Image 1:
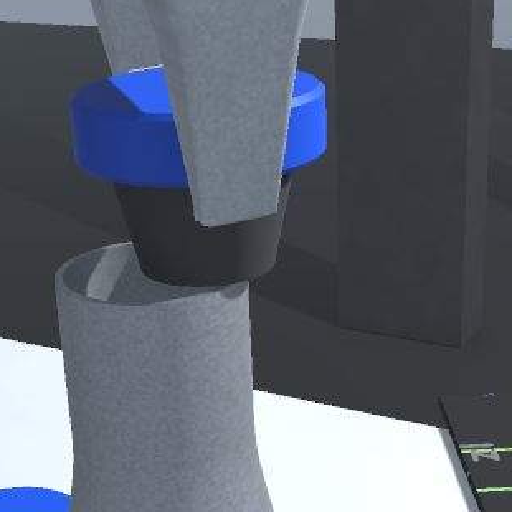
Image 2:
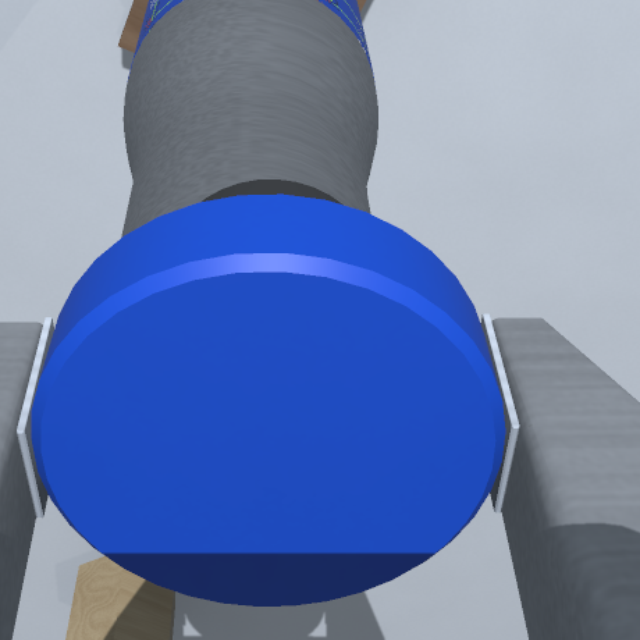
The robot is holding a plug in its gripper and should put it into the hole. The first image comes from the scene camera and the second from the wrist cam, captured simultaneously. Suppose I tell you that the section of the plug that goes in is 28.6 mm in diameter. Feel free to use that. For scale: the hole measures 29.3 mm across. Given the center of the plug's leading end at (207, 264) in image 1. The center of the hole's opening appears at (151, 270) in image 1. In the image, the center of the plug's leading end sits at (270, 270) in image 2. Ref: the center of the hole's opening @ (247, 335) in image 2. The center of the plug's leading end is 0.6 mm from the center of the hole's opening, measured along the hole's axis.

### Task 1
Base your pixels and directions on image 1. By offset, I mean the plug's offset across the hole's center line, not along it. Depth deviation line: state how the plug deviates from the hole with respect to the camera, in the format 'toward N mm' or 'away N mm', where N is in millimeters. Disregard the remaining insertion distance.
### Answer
toward 0.8 mm
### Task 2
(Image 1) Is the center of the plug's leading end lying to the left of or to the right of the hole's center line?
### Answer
right
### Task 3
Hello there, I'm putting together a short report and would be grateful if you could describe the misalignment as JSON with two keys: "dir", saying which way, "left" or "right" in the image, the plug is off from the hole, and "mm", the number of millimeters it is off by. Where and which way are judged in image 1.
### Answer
{"dir": "right", "mm": 9.5}
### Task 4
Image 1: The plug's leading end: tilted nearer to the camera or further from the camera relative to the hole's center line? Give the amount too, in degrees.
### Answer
1 deg nearer
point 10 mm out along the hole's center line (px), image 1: (146, 212)
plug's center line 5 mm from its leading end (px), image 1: (206, 235)
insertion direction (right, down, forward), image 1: [0.04, 0.91, 0.42]
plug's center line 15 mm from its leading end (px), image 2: (269, 356)
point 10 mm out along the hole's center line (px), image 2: (246, 392)
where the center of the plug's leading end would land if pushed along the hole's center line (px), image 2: (270, 267)
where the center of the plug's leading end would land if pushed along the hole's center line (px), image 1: (208, 267)
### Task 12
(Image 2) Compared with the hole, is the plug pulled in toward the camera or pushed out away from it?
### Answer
Pulled in
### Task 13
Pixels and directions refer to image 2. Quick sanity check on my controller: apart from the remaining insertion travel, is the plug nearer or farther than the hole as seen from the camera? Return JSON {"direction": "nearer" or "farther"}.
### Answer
{"direction": "nearer"}
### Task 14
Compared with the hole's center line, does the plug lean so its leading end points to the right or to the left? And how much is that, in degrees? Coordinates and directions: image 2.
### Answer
1 deg right
